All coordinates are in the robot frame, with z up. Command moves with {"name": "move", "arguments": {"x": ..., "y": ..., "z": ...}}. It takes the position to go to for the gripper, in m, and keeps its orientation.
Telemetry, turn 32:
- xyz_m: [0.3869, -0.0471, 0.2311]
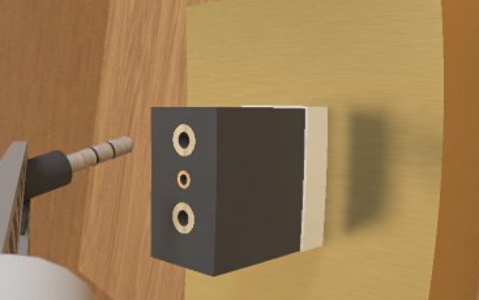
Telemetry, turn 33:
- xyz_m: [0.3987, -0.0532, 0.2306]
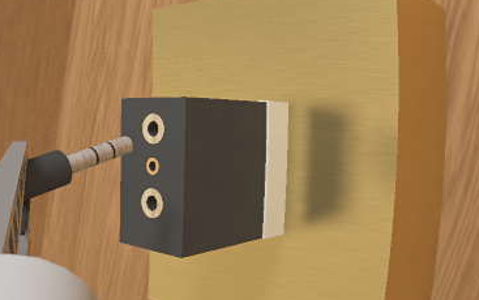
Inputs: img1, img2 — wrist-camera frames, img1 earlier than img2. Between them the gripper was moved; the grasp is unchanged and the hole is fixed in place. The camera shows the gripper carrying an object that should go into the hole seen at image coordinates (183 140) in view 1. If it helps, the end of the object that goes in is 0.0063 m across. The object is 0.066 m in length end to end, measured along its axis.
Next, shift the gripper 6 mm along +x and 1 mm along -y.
{"name": "move", "arguments": {"x": 0.4047, "y": -0.0542, "z": 0.2306}}

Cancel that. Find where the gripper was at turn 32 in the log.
[0.3869, -0.0471, 0.2311]
